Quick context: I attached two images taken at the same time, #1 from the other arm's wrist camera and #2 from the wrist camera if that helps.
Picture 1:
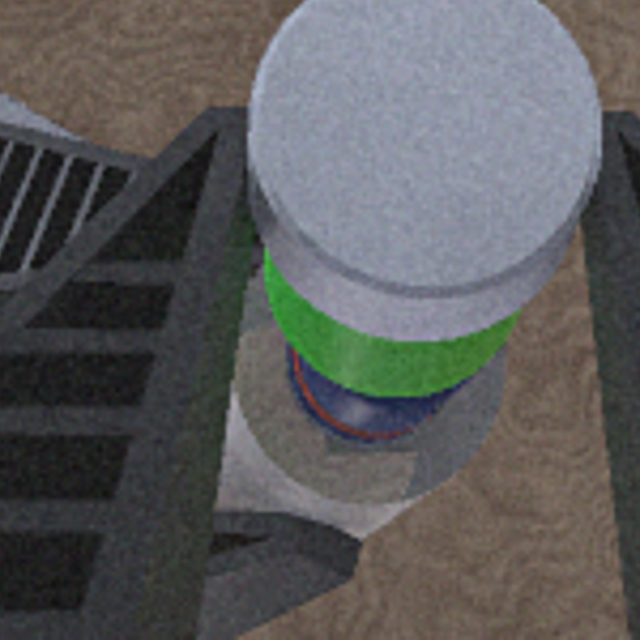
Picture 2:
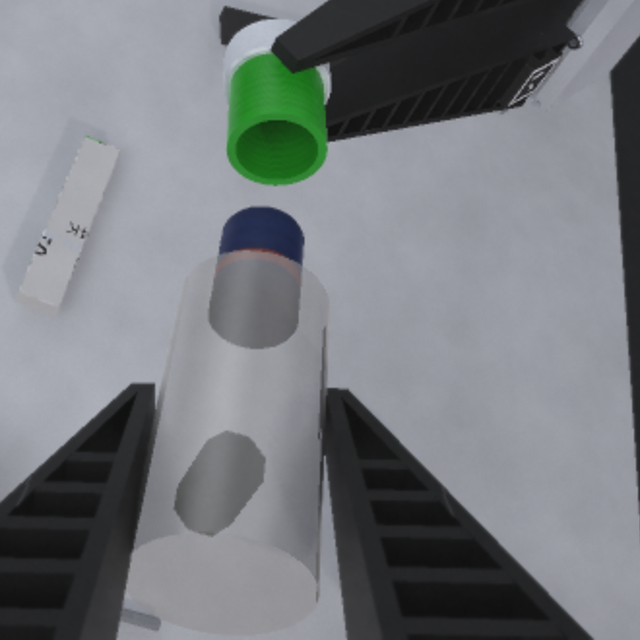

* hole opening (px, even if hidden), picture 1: (396, 260)
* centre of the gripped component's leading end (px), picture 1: (400, 319)
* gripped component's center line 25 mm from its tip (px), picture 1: (360, 367)
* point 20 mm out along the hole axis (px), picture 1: (380, 336)
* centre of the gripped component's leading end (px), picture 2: (263, 235)
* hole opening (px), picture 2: (276, 150)
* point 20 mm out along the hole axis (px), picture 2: (276, 224)
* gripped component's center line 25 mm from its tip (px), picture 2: (250, 336)
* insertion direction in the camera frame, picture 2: [0.01, -0.71, 0.71]
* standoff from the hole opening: 21.8 mm
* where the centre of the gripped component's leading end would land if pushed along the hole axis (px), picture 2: (264, 154)
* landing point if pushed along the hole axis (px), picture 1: (420, 234)
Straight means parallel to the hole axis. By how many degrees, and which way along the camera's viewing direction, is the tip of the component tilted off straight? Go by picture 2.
7° away from the camera
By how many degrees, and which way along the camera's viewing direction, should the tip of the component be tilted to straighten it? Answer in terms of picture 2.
7° toward the camera
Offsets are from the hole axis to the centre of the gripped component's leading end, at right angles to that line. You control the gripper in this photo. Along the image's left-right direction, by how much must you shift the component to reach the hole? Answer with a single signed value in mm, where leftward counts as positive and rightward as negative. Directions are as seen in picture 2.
-2.6 mm
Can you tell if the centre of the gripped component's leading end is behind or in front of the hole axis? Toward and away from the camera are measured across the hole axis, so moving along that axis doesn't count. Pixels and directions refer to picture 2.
behind
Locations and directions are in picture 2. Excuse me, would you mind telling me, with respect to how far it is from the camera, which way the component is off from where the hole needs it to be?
Too far from the camera
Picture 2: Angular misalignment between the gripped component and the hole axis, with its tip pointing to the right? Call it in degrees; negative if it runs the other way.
+4
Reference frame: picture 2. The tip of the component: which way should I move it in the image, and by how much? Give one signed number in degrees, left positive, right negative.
4°
